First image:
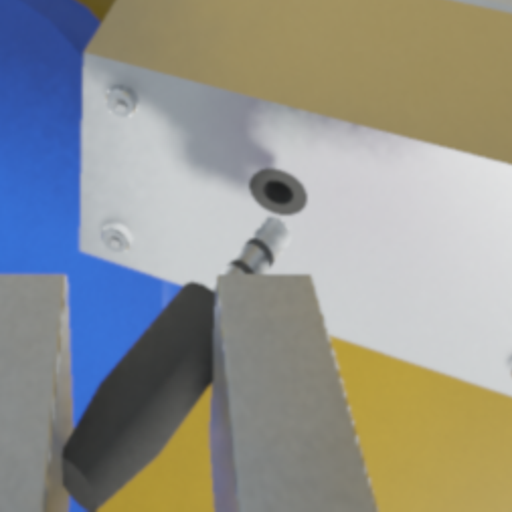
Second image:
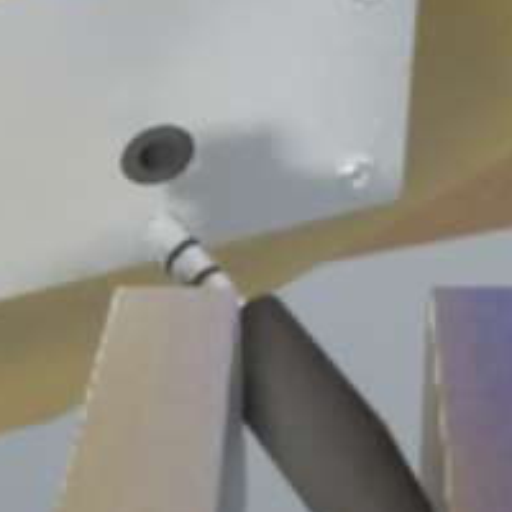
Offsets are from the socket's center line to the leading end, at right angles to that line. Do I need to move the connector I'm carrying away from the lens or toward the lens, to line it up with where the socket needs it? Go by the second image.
I need to move it toward the lens.
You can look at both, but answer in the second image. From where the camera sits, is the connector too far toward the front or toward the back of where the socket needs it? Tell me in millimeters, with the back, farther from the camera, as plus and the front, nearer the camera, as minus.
+1 mm
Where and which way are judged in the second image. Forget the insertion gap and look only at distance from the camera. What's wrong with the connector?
Too far from the camera.
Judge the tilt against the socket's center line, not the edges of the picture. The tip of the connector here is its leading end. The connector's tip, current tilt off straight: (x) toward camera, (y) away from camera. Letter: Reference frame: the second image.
x
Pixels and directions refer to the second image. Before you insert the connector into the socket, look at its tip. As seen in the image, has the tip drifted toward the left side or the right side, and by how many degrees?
The left side, 20 degrees
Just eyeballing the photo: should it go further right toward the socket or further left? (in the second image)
It should go further right.
